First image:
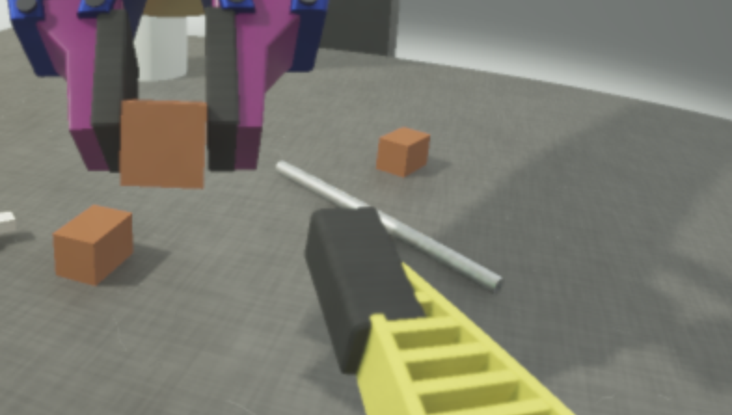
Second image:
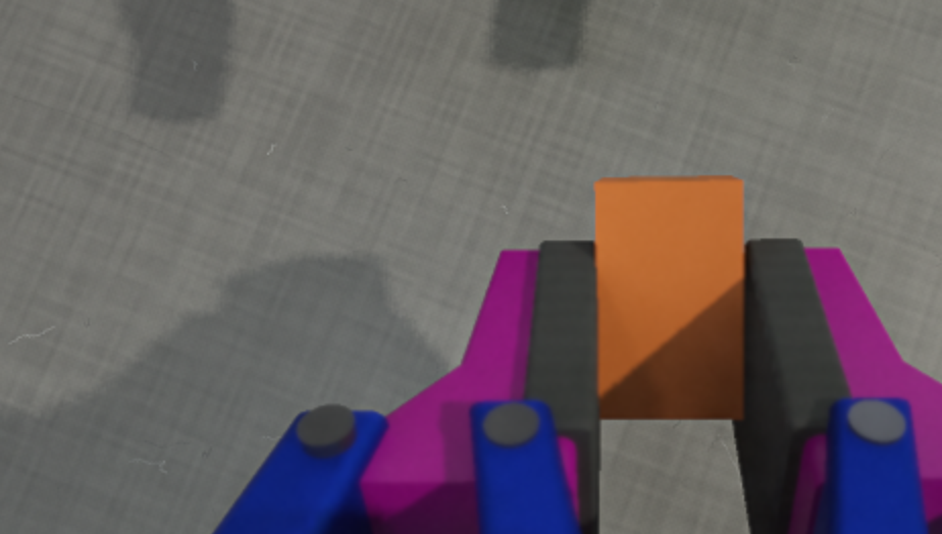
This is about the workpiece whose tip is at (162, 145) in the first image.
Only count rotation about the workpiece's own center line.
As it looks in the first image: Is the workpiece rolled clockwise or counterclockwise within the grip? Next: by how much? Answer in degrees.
3° clockwise
